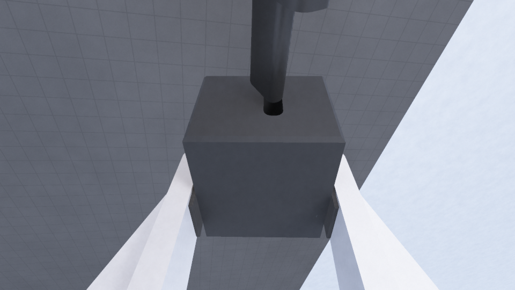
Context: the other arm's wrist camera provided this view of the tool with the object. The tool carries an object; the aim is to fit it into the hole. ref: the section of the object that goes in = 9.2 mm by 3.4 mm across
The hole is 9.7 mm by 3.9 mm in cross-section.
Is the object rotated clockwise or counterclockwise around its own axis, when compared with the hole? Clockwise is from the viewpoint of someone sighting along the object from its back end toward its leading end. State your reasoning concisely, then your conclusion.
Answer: Across its leading end, its midline runs from [258, 92] to [272, 87]
Matched to the hole, that would run from [257, 89] to [273, 90]
So it's rolled about 32° counterclockwise
Answer: Counterclockwise

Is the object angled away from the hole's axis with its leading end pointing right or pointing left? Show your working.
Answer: Leading end at [265, 89]
10 mm back along its center line: [269, 44]
If it were straight, that would be at [266, 41]
The difference has a component of 3.4 px right
At about 5.57 px/mm, that's 3.4 / 5.57 = 0.6 mm
Its back end leans asin(0.6 / 10) = 3° that way, so its leading end points left
Answer: Left

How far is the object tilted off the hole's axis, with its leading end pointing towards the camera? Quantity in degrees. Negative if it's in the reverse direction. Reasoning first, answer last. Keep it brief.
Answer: Leading end at [265, 89]
10 mm back along its center line: [269, 44]
If it were straight, that would be at [266, 41]
The difference has a component of 2.4 px towards the camera
At about 2.18 px/mm, that's 2.4 / 2.18 = 1.1 mm
Its back end leans asin(1.1 / 10) = 6° that way, so its leading end points away from the camera
Answer: -6

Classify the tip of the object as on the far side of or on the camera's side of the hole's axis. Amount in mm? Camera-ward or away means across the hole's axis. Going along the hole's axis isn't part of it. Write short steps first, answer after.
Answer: Leading end at [265, 89], hole at [273, 101]
Gap along the axis ≈ 2.1 mm
Pushed straight in, it lands at [265, 98]
Its miss has a component of 3.4 px away from the camera
Scale that way ≈ 2.62 px/mm
Offset = 3.4 / 2.62 = 1.3 mm
Answer: Far side, 1.3 mm
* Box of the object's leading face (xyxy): [250, 77, 281, 102]
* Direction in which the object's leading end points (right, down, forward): [-0.04, 0.66, 0.75]
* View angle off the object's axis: 53°
